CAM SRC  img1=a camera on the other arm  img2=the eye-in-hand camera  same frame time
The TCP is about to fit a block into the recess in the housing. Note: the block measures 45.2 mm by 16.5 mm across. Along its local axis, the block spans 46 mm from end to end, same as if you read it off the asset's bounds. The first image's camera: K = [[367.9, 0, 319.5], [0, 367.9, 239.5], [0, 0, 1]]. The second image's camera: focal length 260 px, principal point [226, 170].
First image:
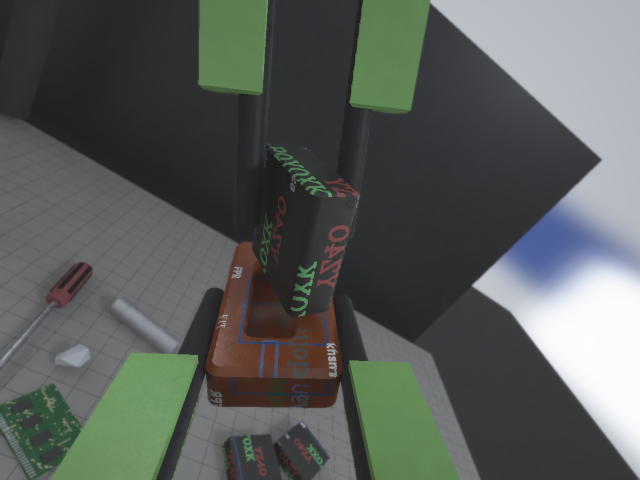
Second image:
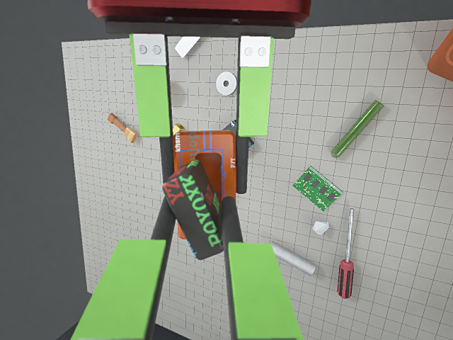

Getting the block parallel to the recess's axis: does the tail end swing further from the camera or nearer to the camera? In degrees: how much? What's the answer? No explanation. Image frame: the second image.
0 deg

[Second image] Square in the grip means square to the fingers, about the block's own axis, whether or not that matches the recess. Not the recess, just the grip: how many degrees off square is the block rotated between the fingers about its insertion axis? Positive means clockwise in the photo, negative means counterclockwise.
-27°

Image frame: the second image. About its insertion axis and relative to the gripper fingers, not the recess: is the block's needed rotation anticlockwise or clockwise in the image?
clockwise

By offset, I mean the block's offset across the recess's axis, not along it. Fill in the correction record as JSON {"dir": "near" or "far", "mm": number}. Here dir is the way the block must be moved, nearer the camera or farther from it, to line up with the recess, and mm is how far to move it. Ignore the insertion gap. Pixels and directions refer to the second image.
{"dir": "near", "mm": 3}

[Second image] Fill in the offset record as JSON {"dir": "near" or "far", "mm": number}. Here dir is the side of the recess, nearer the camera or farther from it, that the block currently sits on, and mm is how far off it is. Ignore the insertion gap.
{"dir": "far", "mm": 3}

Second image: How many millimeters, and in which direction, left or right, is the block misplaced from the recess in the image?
5 mm, left

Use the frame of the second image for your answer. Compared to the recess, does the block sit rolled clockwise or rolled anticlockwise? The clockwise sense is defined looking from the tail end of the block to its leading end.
anticlockwise

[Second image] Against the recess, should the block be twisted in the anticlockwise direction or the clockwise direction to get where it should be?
clockwise

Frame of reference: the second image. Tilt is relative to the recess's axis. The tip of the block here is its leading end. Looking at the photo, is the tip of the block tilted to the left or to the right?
To the right.

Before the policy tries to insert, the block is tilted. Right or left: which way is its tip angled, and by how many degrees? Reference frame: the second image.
Right, 5 degrees
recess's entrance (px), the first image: [273, 293]
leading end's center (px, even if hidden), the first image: [287, 276]
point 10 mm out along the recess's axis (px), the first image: [274, 272]
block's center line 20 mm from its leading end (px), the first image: [295, 232]
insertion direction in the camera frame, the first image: [-0.11, 0.86, 0.49]
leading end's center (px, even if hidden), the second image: [202, 193]
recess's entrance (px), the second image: [209, 186]
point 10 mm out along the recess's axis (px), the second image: [209, 190]
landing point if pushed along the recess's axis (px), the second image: [202, 190]
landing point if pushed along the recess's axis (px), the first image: [286, 289]
